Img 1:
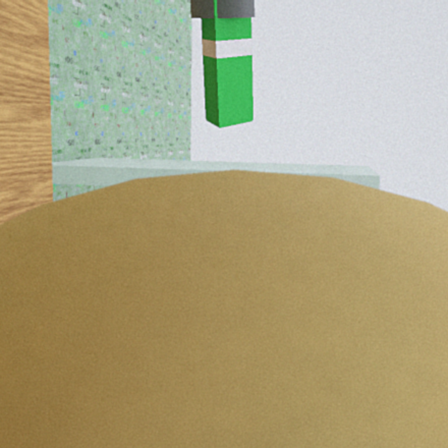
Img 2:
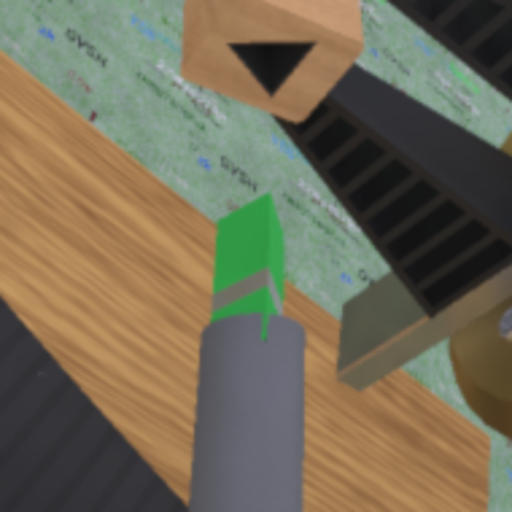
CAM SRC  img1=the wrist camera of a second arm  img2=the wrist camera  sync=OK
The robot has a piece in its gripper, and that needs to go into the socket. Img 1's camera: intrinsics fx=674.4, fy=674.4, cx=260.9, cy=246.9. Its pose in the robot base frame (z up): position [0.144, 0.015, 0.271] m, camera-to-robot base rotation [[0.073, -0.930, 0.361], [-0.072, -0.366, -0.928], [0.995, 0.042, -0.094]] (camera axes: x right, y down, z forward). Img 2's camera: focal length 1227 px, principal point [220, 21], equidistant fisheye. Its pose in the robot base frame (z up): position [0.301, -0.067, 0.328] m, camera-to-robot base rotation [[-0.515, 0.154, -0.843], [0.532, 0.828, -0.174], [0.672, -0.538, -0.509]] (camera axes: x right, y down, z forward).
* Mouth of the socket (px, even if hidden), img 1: [249, 247]
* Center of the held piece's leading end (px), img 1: [226, 123]
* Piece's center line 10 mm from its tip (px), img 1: [223, 52]
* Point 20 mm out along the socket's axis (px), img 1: [250, 121]
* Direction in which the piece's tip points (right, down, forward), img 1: [0.02, 0.94, 0.34]
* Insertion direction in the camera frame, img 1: [-0.01, 0.93, 0.37]
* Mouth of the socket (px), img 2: [271, 61]
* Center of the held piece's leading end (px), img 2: [257, 214]
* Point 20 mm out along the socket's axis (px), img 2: [275, 198]
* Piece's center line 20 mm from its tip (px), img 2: [251, 380]
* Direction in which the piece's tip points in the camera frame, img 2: [0.05, -0.68, 0.73]
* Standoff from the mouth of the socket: 20 mm
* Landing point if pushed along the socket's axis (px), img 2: [255, 80]
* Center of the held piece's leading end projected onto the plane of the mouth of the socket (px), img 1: [226, 248]

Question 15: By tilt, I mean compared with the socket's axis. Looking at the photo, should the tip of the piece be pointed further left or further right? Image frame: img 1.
It should be pointed further left.

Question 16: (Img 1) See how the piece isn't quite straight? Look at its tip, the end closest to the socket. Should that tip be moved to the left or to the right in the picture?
Left

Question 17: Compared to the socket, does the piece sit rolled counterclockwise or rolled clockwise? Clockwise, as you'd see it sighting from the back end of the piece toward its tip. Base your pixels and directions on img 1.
Counterclockwise

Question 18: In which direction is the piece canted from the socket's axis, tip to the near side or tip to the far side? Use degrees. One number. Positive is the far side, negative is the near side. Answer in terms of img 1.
-2

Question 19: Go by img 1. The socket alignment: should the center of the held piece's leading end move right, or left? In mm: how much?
Right, 4 mm

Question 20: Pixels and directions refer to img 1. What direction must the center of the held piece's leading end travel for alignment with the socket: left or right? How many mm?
Right, 4 mm
